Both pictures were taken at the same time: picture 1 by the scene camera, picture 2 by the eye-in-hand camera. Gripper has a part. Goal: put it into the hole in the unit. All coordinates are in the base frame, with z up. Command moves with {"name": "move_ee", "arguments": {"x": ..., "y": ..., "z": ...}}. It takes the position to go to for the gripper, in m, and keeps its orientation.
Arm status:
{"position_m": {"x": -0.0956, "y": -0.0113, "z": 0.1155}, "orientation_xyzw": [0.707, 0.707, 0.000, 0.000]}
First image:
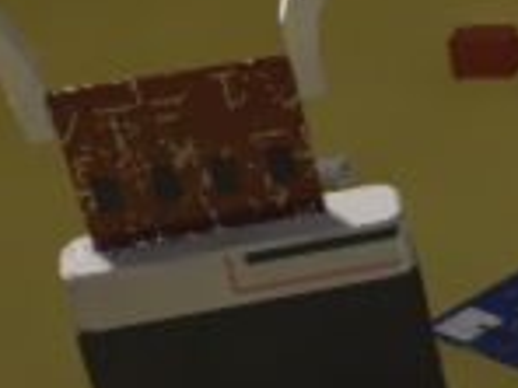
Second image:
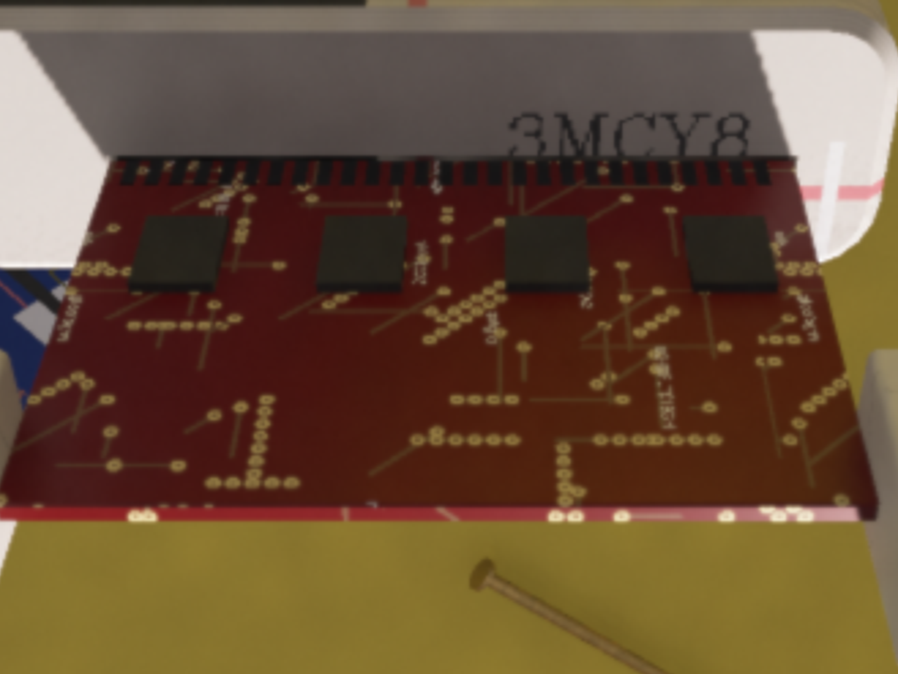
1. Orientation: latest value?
[0.707, 0.707, 0.000, 0.000]
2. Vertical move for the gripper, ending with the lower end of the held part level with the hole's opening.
{"name": "move_ee", "arguments": {"x": -0.0956, "y": -0.0113, "z": 0.1153}}
